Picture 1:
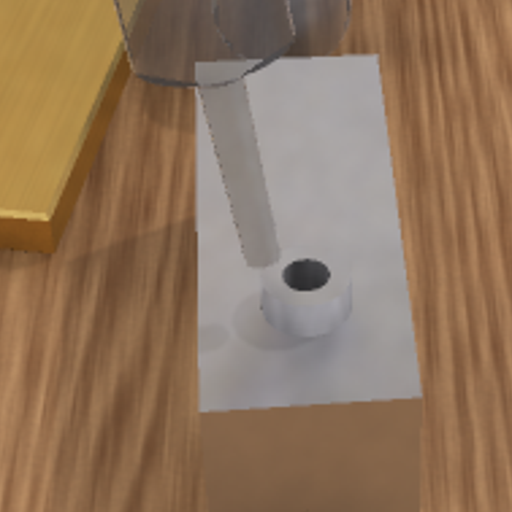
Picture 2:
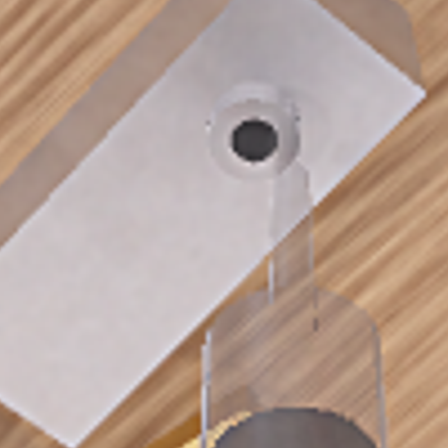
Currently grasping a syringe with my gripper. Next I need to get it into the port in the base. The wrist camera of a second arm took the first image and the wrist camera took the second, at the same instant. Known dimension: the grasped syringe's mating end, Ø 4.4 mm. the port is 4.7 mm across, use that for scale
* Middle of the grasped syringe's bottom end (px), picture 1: (263, 258)
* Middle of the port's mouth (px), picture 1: (306, 275)
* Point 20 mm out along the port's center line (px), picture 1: (300, 115)
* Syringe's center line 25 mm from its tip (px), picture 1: (208, 29)
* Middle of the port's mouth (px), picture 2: (254, 140)
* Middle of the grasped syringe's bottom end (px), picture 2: (291, 175)
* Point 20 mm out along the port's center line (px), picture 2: (252, 239)
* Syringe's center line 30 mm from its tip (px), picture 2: (293, 410)
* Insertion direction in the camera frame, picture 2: [-0.05, -0.37, 0.93]
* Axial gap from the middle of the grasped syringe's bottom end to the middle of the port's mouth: 3.2 mm
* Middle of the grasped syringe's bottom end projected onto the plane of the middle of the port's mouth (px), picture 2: (290, 160)
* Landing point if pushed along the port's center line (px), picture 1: (264, 282)
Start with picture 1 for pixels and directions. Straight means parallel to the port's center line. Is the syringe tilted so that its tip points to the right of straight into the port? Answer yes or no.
yes
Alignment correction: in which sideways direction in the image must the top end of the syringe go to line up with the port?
Right
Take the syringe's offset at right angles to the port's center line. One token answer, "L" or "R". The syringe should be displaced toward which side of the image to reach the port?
R
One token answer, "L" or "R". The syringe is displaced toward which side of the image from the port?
L
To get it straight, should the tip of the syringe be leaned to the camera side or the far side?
Lean it 10° to the far side.
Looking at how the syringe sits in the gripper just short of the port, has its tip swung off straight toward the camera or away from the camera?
Its tip has swung 10° toward the camera.
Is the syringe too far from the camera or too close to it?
Too close to the camera, by 0.8 mm.
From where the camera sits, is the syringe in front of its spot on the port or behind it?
in front
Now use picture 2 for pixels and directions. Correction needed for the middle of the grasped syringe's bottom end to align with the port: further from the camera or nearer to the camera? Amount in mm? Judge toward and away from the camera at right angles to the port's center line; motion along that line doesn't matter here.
Nearer, 2.2 mm
